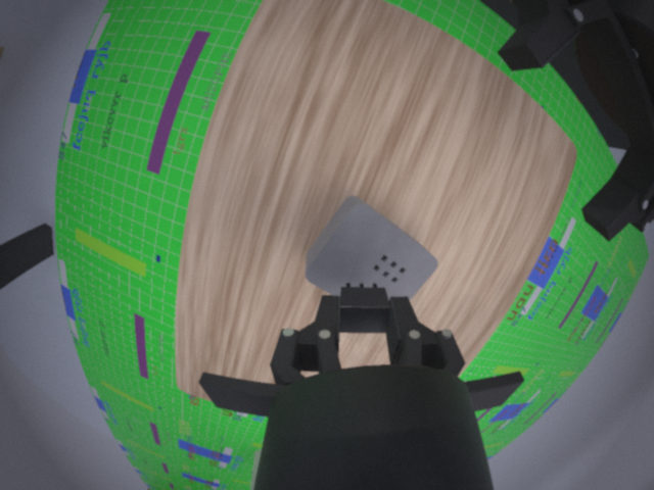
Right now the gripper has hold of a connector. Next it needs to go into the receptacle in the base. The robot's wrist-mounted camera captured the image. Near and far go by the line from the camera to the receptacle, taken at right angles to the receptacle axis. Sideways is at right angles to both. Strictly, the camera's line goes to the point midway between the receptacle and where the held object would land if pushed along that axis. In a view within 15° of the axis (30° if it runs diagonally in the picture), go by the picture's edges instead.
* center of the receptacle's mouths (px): (389, 269)
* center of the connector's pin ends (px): (360, 290)
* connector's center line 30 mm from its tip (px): (364, 319)
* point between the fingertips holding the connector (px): (363, 311)
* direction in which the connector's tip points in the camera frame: [0.06, -0.34, 0.94]
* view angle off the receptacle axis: 31°
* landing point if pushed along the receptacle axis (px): (358, 282)
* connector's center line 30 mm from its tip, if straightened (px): (370, 320)

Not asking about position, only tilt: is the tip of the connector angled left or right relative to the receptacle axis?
right

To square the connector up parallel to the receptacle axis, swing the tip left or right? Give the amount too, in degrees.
left, 5°

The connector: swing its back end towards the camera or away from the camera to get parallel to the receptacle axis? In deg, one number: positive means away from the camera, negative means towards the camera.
4

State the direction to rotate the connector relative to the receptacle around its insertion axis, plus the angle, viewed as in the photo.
clockwise, 34°

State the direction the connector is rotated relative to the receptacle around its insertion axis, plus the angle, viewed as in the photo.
counterclockwise, 34°
